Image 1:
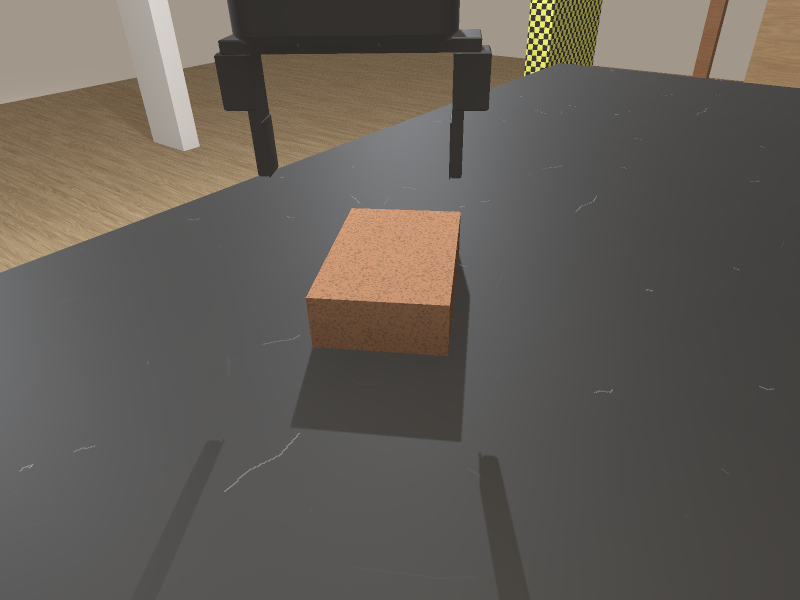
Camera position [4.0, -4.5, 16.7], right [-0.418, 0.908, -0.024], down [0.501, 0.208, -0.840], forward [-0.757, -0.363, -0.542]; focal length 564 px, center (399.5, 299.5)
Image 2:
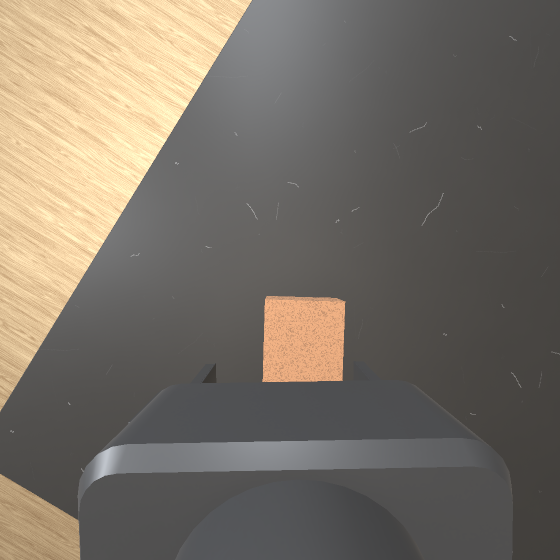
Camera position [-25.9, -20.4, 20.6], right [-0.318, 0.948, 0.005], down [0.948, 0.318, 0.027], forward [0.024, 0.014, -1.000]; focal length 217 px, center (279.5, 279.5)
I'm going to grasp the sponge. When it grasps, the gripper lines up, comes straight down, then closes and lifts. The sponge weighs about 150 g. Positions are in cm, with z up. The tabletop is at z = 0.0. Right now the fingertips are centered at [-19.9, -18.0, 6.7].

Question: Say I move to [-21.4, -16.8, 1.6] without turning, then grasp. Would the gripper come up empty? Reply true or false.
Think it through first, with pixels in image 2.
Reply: Open fingertips: [250, 336] and [351, 334]
Their height above the table: 1.6 cm
Way in: clear.
The fingers overlap it by 1.2 cm from their tips.
Width at the pads: 6.6 cm
Once gripped, the pads press on it head-on.
Weight: about 150 g
Center of mass: [301, 355], 1.9 cm horizontally from the middle of where it's gripped
The pads can hold that.
Answer: false

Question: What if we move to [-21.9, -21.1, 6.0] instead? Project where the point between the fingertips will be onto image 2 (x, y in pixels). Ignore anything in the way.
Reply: [249, 326]

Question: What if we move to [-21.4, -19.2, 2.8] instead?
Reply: [275, 330]
